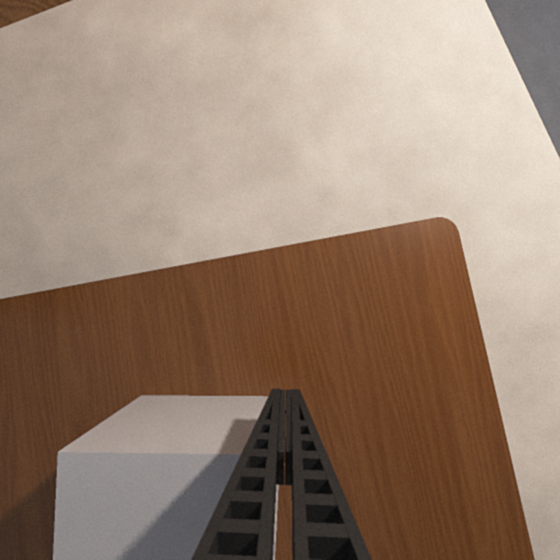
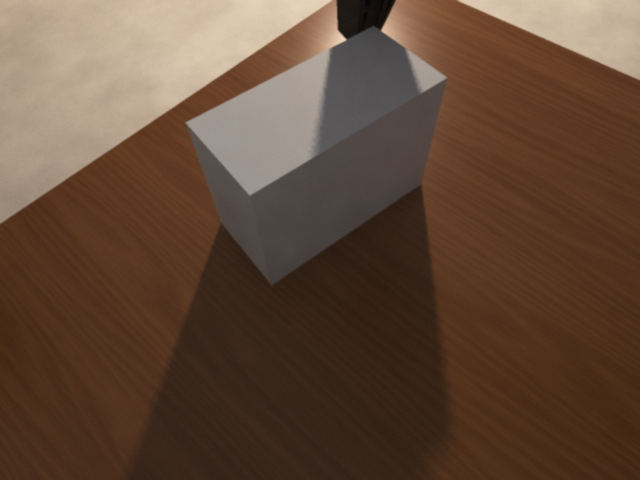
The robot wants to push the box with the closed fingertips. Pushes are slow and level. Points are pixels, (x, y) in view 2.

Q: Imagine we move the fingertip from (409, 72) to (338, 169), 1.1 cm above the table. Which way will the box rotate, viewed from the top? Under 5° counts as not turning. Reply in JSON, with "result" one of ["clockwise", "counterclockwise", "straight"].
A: {"result": "straight"}
